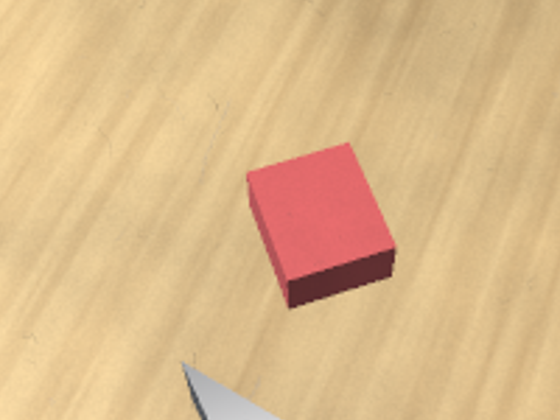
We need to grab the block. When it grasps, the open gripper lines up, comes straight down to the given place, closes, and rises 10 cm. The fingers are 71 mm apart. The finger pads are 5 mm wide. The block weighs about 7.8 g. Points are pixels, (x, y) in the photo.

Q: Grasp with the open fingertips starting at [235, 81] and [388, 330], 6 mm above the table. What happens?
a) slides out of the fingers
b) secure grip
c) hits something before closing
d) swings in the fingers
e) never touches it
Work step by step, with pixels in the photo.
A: Way in: clear.
The fingers overlap it by 7 mm from their tips.
Width at the pads: 27 mm
Once gripped, the pads press on it about 5° from head-on.
Weight: about 7.8 g
Center of mass: [319, 224], 1 mm horizontally from the middle of where it's gripped
The pads can hold that.
Answer: b
